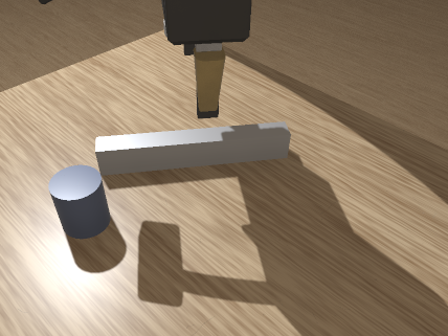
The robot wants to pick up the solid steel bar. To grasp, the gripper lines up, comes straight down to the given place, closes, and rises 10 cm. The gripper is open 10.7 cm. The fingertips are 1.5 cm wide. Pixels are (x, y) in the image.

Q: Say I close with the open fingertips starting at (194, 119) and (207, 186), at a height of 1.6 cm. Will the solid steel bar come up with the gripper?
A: Yes
